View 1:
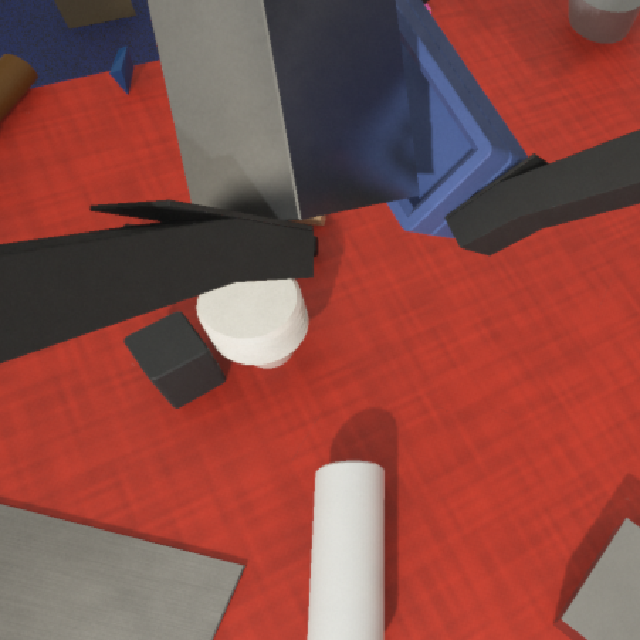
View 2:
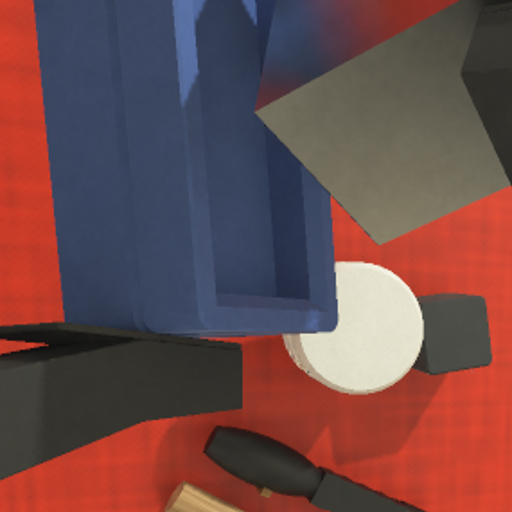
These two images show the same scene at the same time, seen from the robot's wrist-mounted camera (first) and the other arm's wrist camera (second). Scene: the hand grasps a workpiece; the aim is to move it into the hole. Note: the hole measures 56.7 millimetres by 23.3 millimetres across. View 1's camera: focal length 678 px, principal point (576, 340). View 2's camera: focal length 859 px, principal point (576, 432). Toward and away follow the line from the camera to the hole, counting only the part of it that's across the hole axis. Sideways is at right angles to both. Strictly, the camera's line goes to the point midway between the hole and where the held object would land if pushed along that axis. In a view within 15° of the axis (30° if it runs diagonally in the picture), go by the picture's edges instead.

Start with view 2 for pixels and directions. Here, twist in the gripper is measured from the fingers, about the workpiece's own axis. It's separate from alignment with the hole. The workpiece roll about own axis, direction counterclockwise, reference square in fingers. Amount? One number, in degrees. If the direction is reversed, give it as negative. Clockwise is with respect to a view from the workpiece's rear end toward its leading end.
1
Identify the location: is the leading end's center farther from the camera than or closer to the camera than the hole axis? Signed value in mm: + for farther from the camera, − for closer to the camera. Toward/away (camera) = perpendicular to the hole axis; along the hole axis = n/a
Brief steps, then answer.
View 2: leading end at (335, 50), hole at (263, 99)
View 1: leading end at (363, 81), hole at (385, 96)
Let g be the gap along the axis, d the offset away from view 2's camera, and s the offset downward in view 2
s ≈ -4.8 mm
In view 2 it looks 10.8 mm out along the axis: 0.84 g + 0.55 d + 0.01 s = 10.8
In view 1 it looks -1.1 mm across the axis (down is positive): 0.99 d - 0.16 s = -1.1
Solving: g = 14.1 mm, d = -1.9 mm
So: -1.9
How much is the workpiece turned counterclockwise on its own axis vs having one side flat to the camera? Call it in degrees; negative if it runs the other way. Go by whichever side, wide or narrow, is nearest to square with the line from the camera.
25
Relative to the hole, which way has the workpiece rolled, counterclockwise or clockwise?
Clockwise
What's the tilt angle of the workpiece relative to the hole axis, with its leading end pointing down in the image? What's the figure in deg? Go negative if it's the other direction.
17
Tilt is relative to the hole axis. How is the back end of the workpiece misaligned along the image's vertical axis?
Tilted up
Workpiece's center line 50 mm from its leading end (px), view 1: (220, 61)
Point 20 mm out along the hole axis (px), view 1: (330, 72)
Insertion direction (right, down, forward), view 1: [0.40, -0.05, 0.92]
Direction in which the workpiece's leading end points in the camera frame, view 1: [0.21, -0.29, 0.94]
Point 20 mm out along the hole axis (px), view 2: (386, 81)
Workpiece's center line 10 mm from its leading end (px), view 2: (396, 17)
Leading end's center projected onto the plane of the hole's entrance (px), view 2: (245, 64)
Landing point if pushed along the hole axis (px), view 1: (400, 97)
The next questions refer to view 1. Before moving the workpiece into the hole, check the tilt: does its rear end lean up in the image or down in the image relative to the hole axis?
Down
